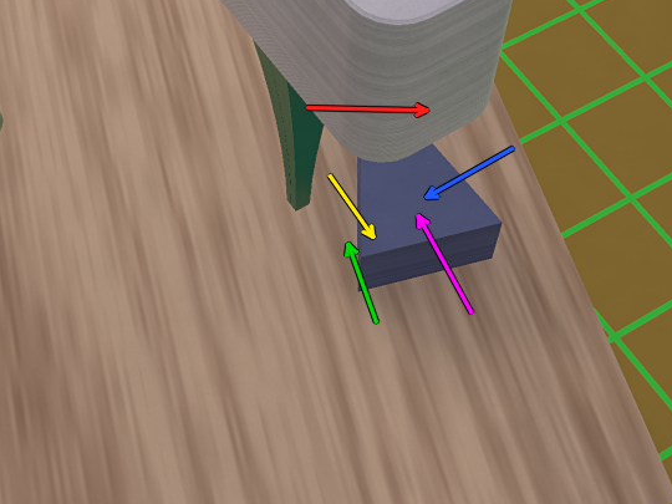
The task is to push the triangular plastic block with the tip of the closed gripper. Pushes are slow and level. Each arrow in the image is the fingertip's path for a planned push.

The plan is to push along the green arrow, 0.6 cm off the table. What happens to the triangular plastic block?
It slides, and turns clockwise by about 25° (seen from above).
